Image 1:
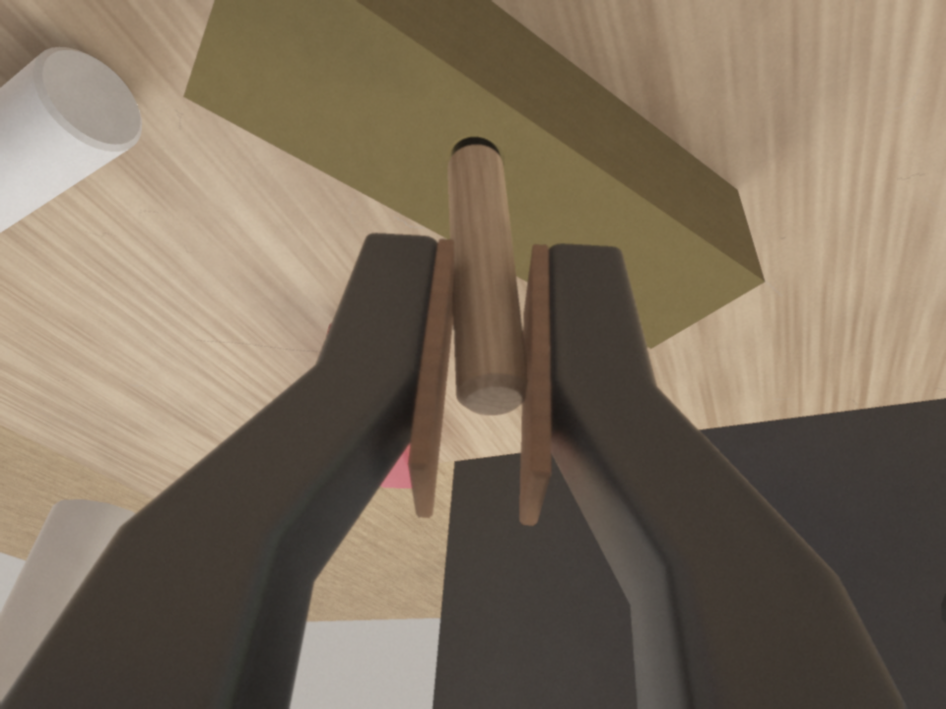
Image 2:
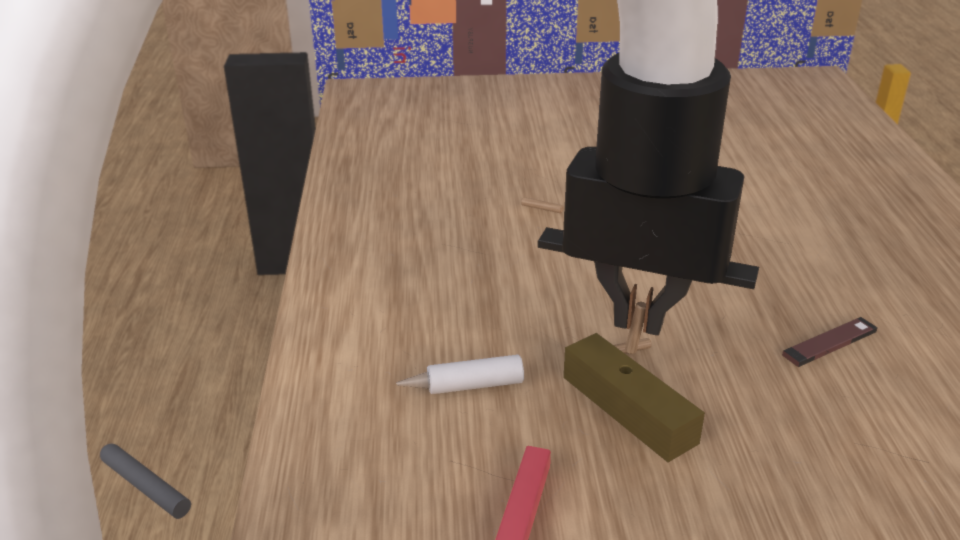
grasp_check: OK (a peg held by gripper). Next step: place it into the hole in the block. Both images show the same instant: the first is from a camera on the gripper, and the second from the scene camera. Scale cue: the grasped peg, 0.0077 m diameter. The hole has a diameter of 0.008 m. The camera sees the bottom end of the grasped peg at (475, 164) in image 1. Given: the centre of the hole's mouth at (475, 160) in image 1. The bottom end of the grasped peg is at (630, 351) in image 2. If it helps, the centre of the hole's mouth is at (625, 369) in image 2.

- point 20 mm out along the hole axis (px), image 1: (466, 249)
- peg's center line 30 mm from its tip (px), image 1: (488, 333)
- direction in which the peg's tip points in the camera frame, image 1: [-0.05, -0.81, 0.59]
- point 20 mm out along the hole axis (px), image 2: (628, 345)
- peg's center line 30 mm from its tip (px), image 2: (639, 315)
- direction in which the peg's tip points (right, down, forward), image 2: [-0.10, 0.81, 0.58]
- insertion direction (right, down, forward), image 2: [0.01, 0.83, 0.55]
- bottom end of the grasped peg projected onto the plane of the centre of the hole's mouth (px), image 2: (629, 363)
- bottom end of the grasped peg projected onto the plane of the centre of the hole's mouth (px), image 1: (479, 121)

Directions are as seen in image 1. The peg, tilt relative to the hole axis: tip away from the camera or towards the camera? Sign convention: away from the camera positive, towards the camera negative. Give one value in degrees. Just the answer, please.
0

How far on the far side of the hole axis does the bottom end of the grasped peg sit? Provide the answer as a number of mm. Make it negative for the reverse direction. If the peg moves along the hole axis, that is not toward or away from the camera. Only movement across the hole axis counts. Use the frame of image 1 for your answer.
-7

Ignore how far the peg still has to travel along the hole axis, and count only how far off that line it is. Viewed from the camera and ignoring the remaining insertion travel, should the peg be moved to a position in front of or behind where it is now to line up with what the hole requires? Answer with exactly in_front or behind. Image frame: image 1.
behind

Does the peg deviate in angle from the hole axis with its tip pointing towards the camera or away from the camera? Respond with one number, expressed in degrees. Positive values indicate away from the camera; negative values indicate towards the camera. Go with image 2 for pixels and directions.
1
